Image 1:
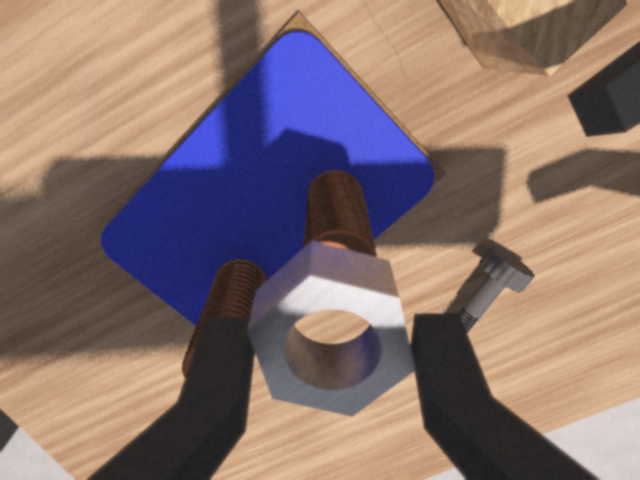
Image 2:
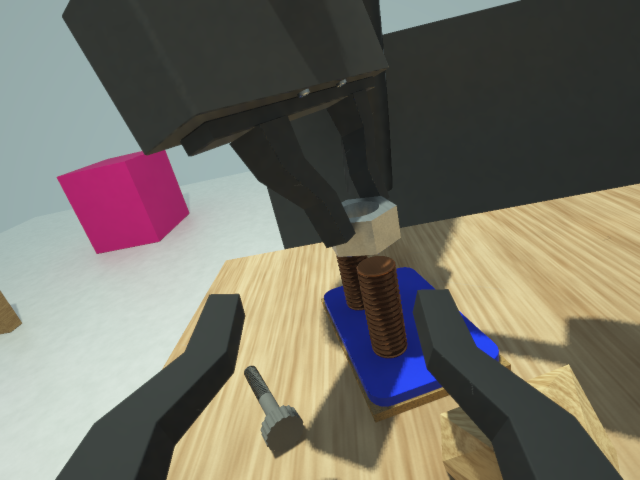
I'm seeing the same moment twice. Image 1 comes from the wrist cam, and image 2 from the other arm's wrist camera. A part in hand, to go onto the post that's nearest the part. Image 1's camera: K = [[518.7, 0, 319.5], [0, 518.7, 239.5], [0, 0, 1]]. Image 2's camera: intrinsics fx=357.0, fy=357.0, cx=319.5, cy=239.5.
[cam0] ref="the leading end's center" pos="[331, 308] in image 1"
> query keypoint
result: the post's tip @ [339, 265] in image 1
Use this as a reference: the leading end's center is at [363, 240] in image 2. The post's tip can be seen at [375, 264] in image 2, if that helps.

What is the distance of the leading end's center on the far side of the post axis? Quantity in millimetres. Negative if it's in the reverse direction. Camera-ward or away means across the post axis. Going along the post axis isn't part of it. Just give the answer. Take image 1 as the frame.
5.3

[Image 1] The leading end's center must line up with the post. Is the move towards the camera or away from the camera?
towards
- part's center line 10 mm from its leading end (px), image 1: [332, 332]
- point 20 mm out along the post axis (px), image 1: [341, 306]
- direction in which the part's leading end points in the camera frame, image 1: [0.01, -0.41, 0.91]
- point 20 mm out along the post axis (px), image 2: [369, 228]
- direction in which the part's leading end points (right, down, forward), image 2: [0.21, 0.89, 0.39]
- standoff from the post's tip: 12.0 mm
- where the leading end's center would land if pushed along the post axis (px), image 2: [367, 261]
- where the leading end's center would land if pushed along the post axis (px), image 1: [331, 283]
